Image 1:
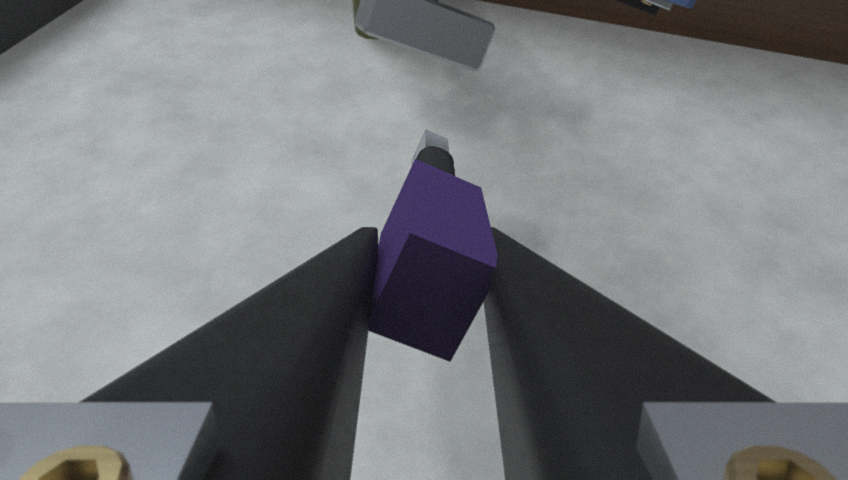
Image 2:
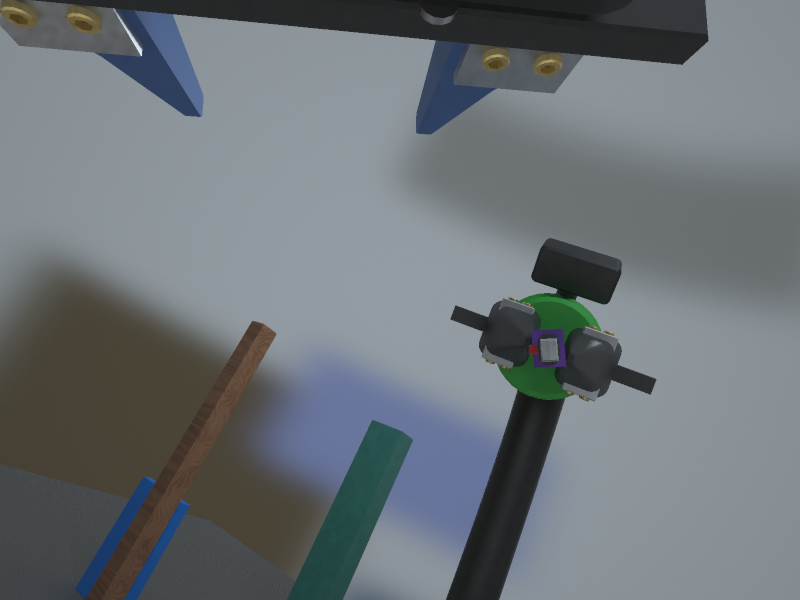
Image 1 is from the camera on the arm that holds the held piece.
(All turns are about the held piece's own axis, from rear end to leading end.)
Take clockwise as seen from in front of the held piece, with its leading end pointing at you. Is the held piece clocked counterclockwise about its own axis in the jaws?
Yes

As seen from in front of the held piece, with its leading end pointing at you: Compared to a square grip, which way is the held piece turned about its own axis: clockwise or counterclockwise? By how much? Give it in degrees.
24° counterclockwise
